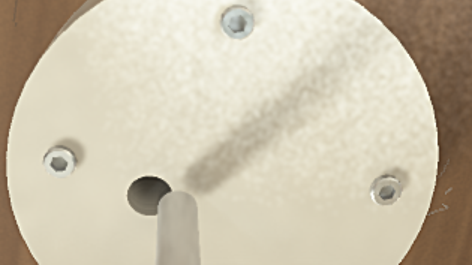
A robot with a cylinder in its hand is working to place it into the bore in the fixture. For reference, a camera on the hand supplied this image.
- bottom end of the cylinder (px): [177, 207]
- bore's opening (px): [149, 196]
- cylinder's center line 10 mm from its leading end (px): [177, 241]
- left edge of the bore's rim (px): [126, 195]
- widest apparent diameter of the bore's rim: 46 px
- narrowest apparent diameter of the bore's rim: 40 px
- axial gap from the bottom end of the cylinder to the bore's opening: 3.3 mm
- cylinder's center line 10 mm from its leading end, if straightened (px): [177, 241]
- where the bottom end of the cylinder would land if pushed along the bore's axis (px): [177, 198]
